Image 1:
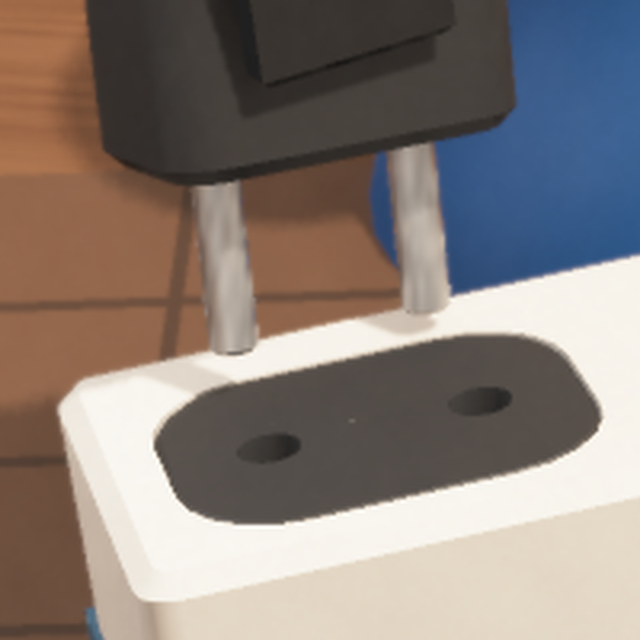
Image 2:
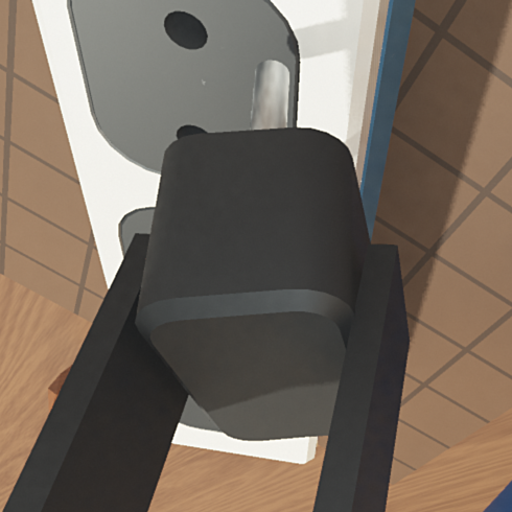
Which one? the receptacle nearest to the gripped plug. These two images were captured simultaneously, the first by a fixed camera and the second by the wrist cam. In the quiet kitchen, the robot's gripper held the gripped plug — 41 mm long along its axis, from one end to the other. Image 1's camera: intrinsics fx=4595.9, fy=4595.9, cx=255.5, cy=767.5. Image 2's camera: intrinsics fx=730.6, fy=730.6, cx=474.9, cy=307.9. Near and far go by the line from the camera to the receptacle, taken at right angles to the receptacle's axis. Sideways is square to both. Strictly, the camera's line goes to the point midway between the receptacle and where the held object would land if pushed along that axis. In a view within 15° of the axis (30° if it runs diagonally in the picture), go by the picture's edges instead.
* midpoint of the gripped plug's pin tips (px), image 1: x=331, y=331
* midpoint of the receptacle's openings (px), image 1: x=375, y=424
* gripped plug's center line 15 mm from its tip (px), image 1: x=313, y=166
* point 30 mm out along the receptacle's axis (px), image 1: x=327, y=104
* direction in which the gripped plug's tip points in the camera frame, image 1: [0.11, 0.94, 0.32]
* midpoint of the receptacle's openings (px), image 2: x=190, y=89
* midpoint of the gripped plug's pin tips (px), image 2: x=288, y=124
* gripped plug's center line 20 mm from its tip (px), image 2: x=282, y=235
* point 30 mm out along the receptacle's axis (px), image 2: x=114, y=243
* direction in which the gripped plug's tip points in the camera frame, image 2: [-0.09, -0.85, 0.52]
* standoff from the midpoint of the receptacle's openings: 3.0 mm
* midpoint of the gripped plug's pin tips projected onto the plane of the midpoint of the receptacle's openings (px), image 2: x=293, y=110
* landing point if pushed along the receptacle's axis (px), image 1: x=336, y=361
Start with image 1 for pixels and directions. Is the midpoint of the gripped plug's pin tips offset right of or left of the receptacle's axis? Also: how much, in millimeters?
2.6 mm left
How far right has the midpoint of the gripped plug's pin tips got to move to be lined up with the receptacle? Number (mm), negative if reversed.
2.6
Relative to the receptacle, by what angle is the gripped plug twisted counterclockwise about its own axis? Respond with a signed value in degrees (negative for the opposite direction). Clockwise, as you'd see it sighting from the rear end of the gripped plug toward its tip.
14
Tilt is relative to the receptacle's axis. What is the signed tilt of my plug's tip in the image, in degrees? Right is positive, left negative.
-2°
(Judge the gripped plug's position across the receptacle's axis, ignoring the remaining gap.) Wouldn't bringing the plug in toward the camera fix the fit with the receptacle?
Yes
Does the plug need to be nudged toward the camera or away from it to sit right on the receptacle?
Toward it
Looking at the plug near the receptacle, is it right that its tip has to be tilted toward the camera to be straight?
No
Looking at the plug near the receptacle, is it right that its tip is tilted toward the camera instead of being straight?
Yes
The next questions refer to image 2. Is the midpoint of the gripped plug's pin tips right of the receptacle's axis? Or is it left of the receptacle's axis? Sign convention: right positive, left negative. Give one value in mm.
13.7
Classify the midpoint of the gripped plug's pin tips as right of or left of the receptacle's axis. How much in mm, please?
13.7 mm right
